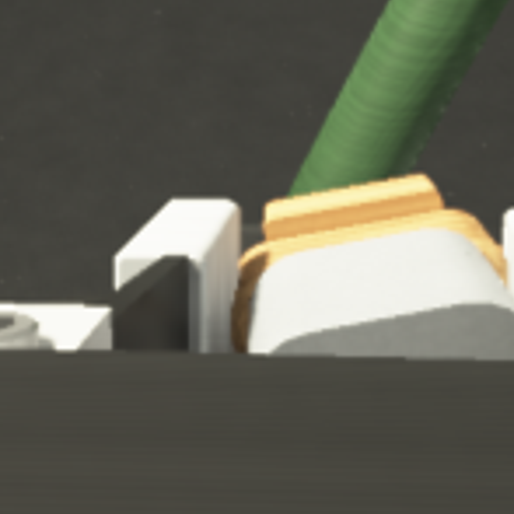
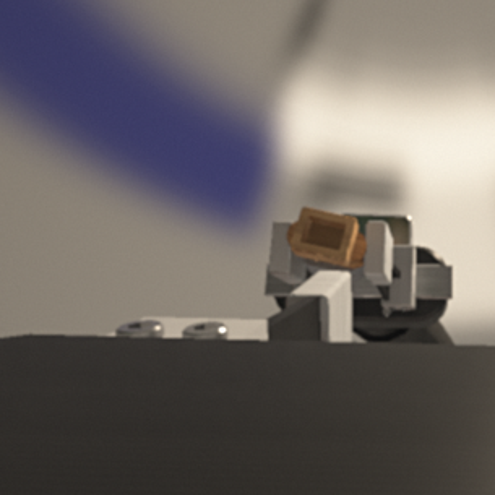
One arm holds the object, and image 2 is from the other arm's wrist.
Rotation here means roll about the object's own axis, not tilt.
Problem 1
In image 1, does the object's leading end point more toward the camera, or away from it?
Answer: Away

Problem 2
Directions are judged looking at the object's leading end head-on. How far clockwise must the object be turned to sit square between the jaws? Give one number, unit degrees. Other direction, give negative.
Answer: -11
